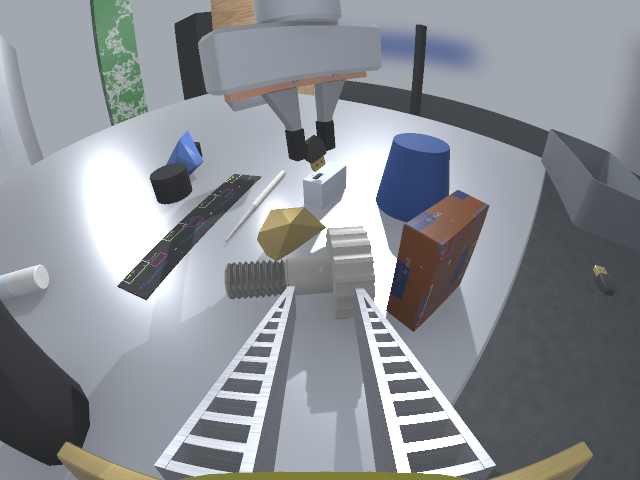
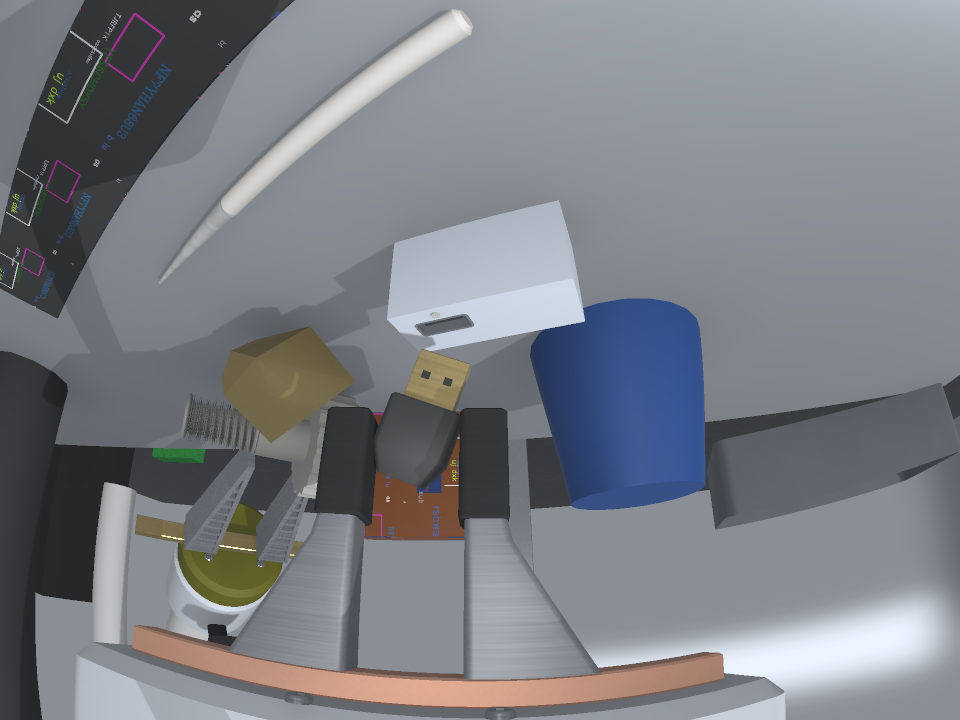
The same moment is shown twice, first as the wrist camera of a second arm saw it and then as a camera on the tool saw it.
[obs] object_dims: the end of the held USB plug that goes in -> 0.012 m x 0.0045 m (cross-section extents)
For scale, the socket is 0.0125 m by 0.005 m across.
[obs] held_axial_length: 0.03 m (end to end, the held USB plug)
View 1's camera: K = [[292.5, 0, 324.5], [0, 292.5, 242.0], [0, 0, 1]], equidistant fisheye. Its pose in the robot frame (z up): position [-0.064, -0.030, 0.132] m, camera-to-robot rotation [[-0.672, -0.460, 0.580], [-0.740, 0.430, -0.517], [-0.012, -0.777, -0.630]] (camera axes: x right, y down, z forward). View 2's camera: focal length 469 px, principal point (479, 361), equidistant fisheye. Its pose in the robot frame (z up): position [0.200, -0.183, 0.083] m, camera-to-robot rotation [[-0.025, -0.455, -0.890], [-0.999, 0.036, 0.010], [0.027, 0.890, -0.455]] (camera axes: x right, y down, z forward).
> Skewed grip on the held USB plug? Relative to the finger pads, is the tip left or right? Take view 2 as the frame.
Right
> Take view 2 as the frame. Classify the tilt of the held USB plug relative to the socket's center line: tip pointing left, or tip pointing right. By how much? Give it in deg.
20 deg right
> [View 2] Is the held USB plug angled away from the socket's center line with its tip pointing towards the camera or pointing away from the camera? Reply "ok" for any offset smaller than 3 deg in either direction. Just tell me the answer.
Towards
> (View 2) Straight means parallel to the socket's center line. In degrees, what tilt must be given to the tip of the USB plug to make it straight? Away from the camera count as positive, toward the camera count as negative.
+10°
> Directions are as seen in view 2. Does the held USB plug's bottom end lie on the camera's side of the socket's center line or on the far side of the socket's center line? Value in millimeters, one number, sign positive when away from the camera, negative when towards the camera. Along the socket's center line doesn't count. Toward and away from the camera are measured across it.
0.9
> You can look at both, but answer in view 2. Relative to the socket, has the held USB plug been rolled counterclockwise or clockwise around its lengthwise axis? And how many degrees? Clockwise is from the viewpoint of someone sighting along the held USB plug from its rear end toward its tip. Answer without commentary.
19 deg clockwise
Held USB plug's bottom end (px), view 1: (318, 167)
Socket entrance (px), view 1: (318, 176)
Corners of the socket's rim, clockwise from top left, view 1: (311, 178), (319, 172), (324, 173), (316, 179)
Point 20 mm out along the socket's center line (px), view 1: (317, 154)
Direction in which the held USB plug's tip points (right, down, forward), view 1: [0.18, 0.51, 0.84]
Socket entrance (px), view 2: (444, 325)
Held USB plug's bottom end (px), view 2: (446, 358)
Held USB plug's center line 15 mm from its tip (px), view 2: (423, 418)
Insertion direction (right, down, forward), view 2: [-0.03, -0.89, 0.46]
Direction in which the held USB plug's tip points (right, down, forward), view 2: [0.32, -0.90, 0.30]
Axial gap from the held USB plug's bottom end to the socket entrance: 8.6 mm
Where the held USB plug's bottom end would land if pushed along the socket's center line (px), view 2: (446, 327)
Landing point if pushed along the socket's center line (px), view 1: (319, 176)
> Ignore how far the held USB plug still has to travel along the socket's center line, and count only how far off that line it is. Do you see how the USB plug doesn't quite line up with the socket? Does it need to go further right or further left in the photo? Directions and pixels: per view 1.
It needs to go further left.
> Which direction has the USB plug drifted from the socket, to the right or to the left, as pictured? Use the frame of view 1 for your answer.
It has drifted to the right.
